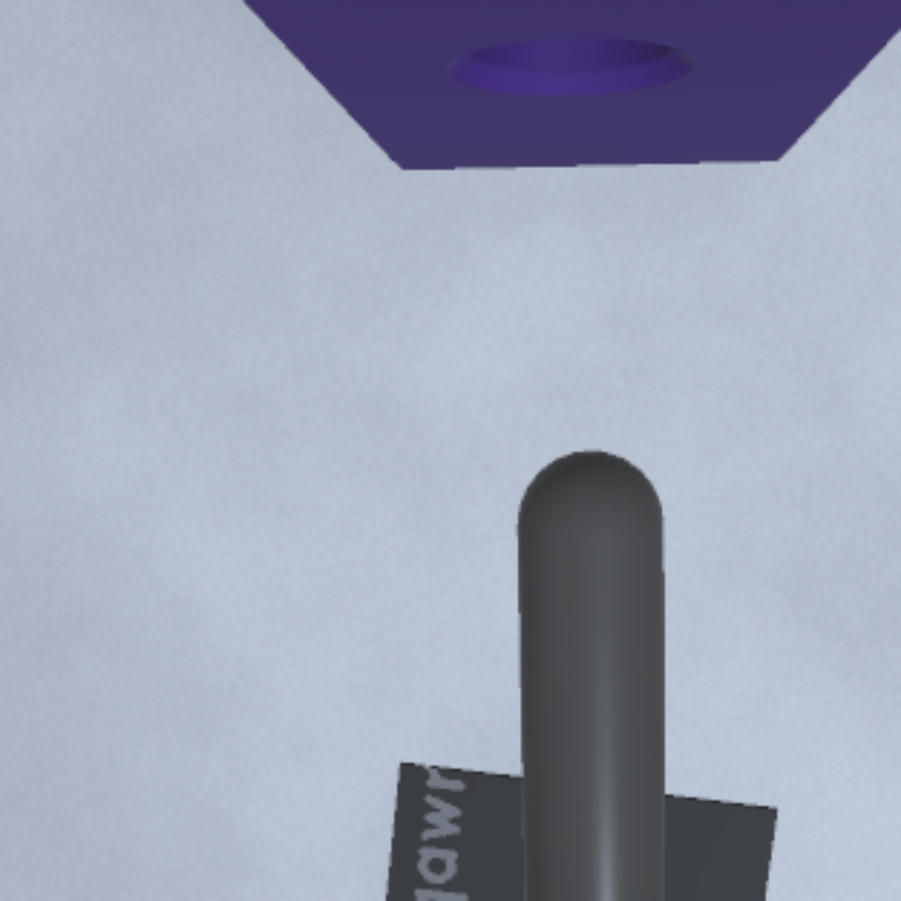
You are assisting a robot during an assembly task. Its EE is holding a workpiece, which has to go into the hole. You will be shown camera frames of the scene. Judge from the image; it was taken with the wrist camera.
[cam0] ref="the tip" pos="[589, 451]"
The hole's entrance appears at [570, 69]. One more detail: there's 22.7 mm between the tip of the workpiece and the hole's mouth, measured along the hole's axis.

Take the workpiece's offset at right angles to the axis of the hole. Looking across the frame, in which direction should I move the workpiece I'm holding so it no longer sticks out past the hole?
To the left.
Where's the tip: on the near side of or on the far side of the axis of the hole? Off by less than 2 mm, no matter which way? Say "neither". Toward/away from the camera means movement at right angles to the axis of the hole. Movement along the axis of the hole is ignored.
far side
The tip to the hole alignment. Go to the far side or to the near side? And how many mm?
near side, 6.7 mm
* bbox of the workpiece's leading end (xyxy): [575, 451, 604, 452]
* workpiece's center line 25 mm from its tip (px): [593, 817]
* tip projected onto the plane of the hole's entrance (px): [585, 93]
